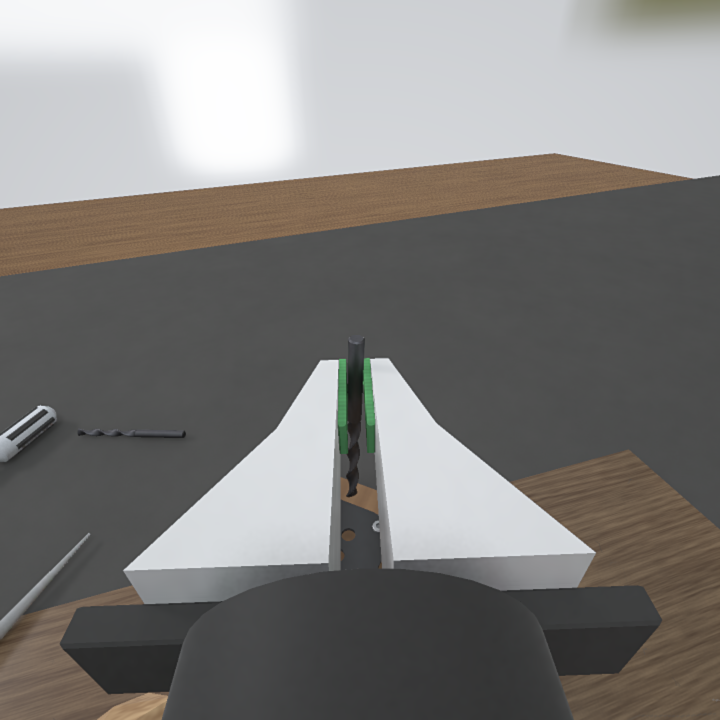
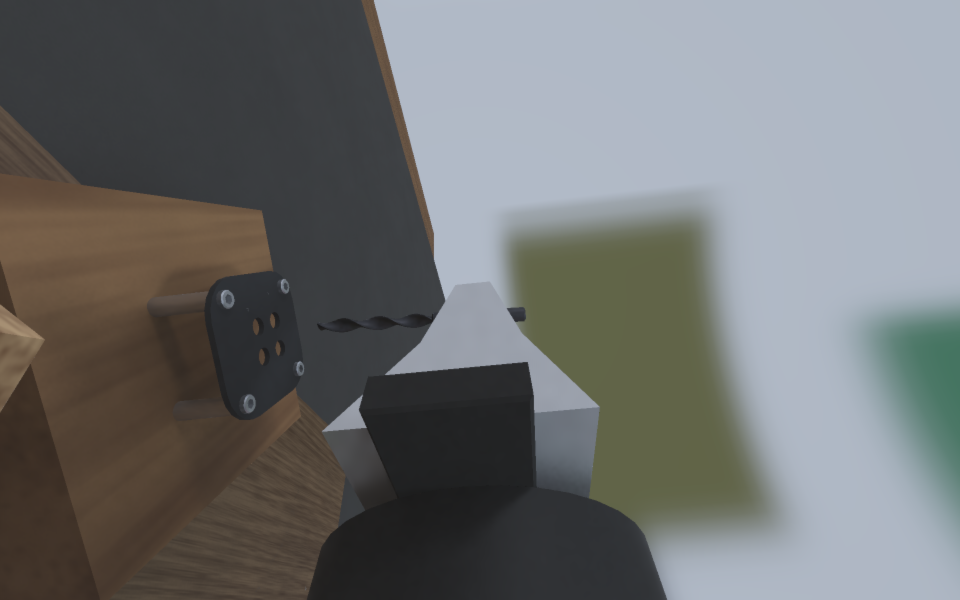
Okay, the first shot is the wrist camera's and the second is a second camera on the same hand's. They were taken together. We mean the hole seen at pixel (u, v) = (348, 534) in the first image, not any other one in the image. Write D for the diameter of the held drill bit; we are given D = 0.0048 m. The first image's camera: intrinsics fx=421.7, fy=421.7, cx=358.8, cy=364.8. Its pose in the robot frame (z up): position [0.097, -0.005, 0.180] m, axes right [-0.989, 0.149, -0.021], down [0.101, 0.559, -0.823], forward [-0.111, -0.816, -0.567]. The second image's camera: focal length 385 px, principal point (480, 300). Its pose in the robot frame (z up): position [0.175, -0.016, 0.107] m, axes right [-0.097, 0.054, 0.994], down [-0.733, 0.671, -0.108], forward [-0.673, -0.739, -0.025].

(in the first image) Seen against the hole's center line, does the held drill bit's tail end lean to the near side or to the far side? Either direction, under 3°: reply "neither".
neither

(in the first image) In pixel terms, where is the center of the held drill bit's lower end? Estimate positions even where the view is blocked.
(351, 494)

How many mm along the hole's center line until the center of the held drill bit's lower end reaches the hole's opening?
8 mm

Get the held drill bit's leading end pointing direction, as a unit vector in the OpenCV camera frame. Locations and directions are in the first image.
[-0.03, 0.82, 0.57]

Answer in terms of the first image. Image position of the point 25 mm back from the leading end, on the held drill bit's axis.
(353, 447)

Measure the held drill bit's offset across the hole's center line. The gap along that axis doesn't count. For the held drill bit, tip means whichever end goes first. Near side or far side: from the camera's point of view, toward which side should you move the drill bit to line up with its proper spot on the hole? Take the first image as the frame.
Near side

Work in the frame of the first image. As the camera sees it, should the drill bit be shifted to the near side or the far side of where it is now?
the near side

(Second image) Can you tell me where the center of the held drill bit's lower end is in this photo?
(320, 326)

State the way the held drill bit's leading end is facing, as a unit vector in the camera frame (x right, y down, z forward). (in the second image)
[-1.00, 0.06, 0.00]

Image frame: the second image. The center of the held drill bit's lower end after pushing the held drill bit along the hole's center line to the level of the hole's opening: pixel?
(295, 329)

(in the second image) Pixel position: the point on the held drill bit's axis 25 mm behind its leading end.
(394, 322)

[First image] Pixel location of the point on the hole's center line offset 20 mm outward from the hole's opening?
(346, 499)

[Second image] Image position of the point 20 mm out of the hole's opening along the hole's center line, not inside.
(344, 341)

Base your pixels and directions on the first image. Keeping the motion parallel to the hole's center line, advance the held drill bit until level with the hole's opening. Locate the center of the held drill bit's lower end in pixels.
(352, 508)

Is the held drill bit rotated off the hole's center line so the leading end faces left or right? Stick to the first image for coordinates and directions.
Left

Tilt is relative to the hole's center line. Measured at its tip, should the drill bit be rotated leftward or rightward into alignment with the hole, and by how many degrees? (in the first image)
Rightward, 3°

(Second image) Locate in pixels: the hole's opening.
(280, 348)

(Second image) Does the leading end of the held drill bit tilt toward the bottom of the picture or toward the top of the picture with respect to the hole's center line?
Up

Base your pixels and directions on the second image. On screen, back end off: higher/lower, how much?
Lower, 3°
